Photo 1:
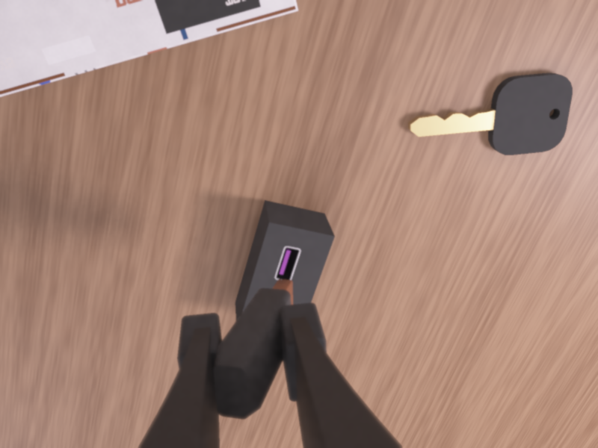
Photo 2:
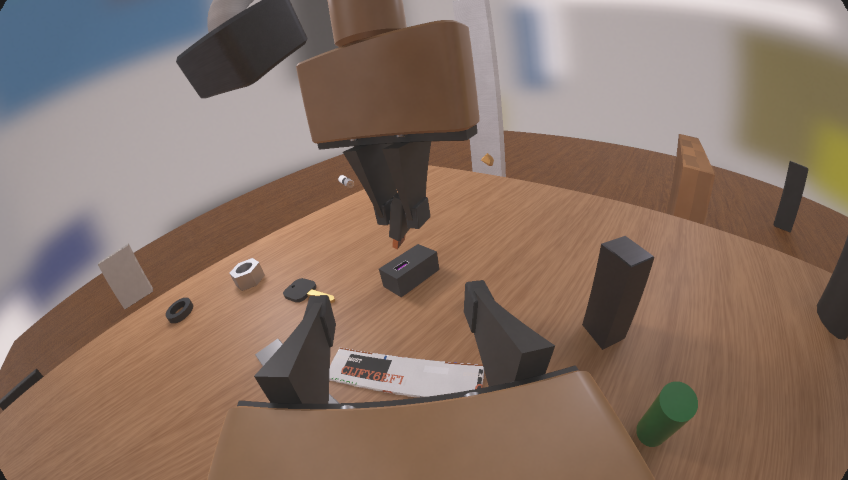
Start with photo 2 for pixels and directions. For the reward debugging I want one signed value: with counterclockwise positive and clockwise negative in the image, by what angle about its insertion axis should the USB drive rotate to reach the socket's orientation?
-18°

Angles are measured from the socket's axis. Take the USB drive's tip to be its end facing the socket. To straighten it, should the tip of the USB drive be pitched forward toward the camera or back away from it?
The tip should be pitched forward toward the camera.

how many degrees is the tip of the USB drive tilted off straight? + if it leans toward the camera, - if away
-20°

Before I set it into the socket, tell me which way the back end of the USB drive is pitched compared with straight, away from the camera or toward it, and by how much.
Toward the camera by 20°

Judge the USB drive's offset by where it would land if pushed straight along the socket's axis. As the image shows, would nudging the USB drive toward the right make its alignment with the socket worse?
Yes

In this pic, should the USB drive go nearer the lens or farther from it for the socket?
Farther

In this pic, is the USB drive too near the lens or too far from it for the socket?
Too near

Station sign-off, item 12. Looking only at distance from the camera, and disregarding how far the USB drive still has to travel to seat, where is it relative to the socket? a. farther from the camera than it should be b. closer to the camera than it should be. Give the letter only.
b

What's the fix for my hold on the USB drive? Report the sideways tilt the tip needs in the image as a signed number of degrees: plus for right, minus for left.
11°

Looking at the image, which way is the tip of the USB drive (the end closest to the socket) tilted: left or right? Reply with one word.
left
